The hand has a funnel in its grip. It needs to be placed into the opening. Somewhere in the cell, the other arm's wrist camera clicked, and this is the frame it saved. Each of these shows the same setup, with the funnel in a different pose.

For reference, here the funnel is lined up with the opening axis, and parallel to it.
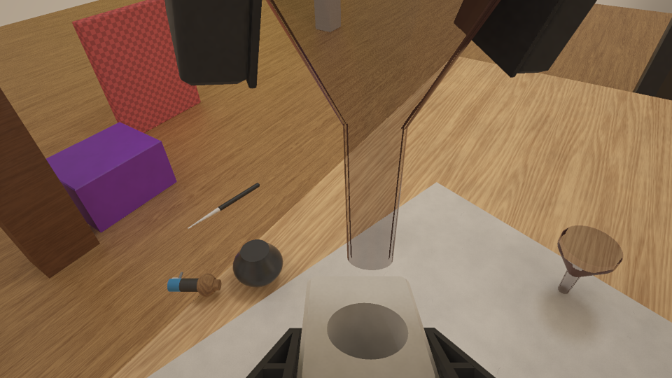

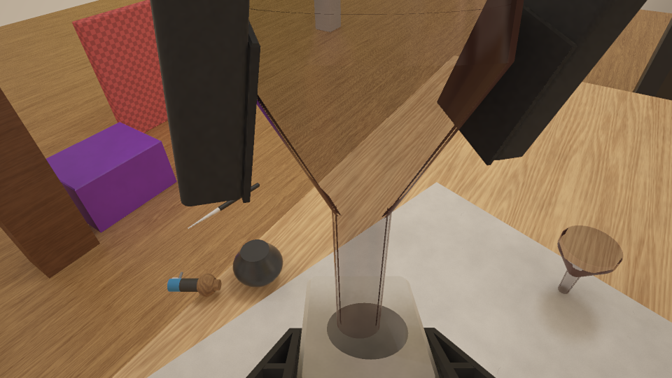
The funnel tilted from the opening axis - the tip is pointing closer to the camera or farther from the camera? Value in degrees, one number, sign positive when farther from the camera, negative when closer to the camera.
0
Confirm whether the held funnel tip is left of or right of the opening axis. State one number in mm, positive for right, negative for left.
-2.4
